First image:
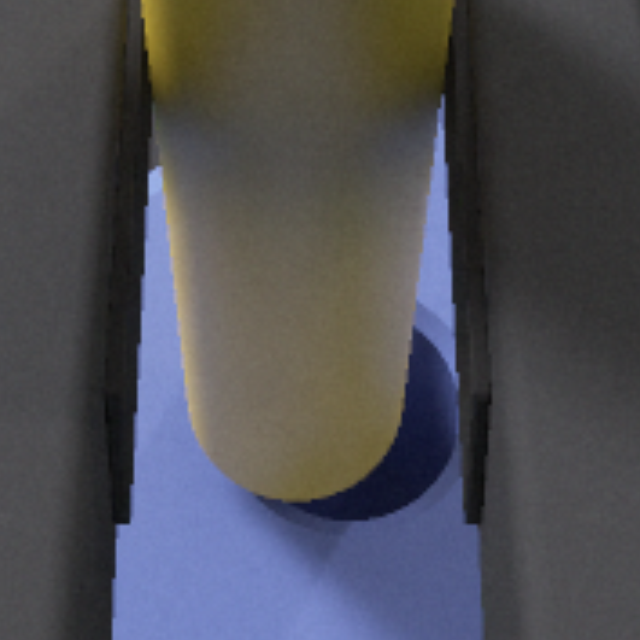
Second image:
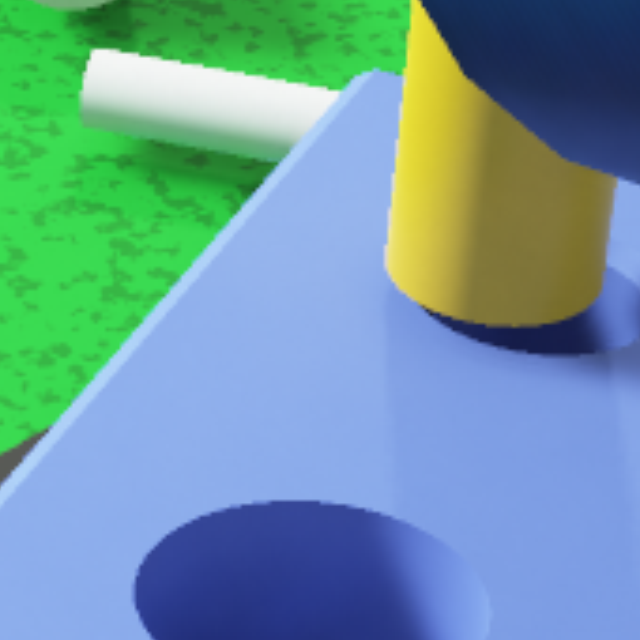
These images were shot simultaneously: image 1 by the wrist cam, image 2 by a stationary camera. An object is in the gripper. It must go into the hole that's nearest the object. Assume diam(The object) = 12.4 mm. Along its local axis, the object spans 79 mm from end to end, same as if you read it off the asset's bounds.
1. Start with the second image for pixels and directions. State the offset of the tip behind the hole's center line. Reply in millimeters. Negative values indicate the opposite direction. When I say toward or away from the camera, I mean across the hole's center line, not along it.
-2
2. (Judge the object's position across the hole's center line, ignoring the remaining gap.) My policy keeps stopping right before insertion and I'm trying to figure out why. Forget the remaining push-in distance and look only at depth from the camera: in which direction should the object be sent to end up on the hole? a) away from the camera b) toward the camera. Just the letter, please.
a
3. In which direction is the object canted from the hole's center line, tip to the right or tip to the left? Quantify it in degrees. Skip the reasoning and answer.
0 degrees
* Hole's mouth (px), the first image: [349, 406]
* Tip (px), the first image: [295, 394]
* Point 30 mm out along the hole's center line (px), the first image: [359, 228]
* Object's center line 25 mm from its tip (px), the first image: [296, 249]
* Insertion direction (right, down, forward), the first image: [0.00, 0.43, 0.90]
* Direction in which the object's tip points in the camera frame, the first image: [0.00, 0.43, 0.90]
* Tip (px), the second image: [494, 268]
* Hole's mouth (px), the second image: [538, 285]
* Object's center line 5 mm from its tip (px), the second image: [504, 192]
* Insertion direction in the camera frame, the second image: [-0.10, 0.84, 0.54]
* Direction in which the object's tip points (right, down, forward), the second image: [-0.11, 0.84, 0.54]
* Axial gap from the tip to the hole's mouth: 2 mm
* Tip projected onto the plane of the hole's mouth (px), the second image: [491, 295]
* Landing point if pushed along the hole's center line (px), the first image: [295, 403]
